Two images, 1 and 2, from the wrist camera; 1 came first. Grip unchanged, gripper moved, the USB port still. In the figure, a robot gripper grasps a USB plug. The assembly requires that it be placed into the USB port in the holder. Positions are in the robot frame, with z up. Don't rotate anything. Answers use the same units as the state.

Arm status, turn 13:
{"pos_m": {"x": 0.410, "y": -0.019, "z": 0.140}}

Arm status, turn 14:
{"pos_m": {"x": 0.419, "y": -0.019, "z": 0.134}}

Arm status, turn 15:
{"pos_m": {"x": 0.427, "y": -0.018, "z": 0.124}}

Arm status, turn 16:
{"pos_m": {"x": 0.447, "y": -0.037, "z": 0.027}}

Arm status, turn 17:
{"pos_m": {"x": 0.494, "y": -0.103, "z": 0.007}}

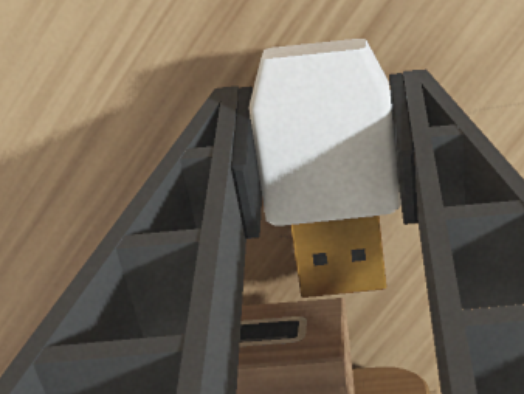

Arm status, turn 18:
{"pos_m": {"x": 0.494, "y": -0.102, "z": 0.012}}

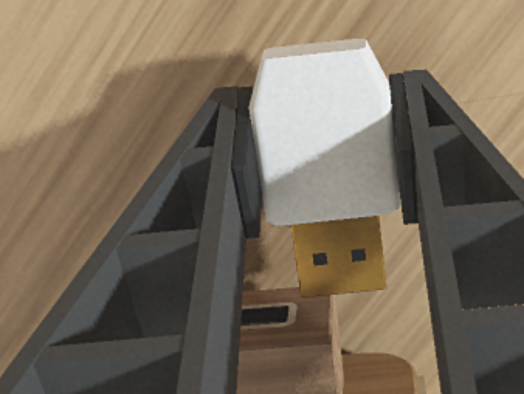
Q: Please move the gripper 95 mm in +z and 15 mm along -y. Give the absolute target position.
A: {"x": 0.494, "y": -0.117, "z": 0.107}
